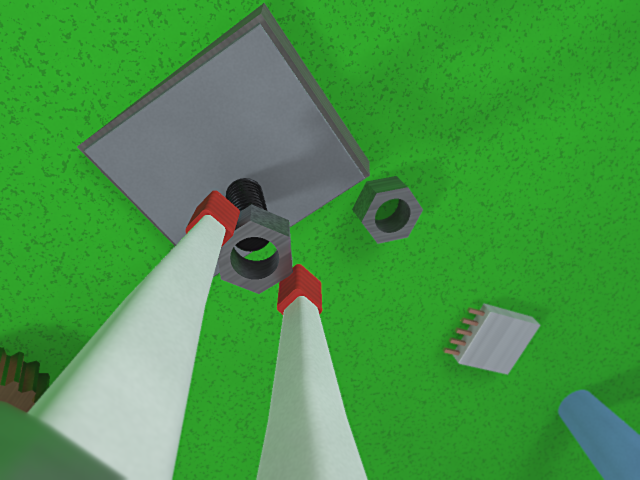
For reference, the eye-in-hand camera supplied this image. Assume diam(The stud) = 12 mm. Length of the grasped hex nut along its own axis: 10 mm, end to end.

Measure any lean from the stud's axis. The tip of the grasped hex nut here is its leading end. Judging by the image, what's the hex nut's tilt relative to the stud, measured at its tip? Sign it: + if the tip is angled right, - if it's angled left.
7°
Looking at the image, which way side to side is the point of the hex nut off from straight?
Right
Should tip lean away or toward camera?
toward
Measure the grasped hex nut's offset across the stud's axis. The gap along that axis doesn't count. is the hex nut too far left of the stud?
no
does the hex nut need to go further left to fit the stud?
yes
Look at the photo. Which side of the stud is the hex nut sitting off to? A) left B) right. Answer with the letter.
B
